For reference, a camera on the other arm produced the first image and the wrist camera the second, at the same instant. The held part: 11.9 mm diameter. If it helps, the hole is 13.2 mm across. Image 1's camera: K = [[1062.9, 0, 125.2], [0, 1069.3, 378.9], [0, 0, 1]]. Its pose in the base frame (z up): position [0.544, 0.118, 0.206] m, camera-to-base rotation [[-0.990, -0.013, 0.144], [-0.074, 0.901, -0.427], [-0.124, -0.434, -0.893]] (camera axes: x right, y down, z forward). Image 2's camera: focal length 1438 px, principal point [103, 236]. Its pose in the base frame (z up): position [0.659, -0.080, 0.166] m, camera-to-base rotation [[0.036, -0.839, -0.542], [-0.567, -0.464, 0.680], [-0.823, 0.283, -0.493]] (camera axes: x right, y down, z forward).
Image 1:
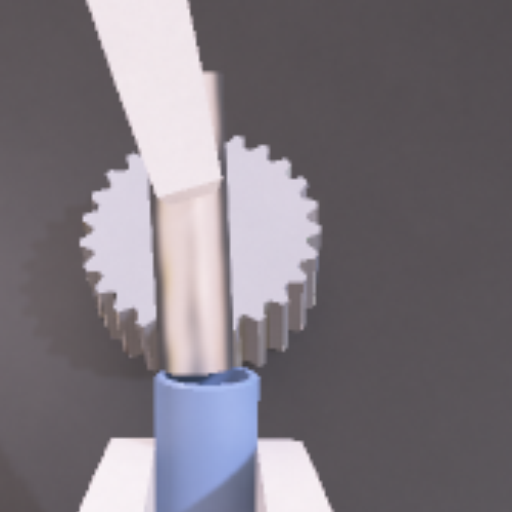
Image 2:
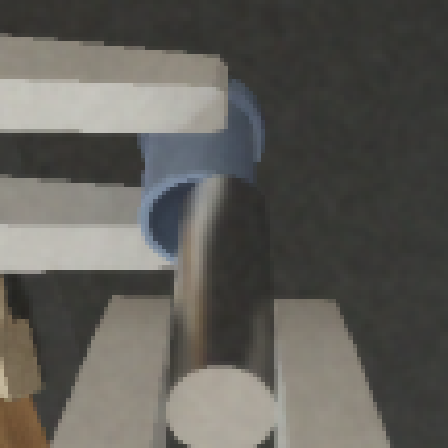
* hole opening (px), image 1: [206, 374]
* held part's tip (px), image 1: [197, 366]
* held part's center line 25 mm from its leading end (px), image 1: [189, 204]
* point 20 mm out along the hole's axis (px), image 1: [208, 243]
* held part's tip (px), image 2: [224, 214]
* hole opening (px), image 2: [197, 222]
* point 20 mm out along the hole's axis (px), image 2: [192, 309]
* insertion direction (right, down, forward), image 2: [0.08, -0.55, 0.83]
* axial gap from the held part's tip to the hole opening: 0 mm
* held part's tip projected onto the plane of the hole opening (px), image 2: [224, 212]
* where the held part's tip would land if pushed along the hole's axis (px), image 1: [197, 369]
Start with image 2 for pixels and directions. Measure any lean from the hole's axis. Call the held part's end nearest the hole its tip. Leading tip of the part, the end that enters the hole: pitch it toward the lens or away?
Toward the lens
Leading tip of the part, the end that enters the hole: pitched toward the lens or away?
Away
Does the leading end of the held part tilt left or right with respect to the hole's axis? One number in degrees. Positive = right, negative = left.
0
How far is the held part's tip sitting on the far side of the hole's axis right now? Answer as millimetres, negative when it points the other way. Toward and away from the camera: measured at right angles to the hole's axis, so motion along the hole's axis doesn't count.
-2
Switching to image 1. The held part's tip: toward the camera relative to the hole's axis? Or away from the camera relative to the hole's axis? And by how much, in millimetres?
away, 4 mm
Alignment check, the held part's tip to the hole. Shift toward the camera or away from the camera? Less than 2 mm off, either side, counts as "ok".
toward
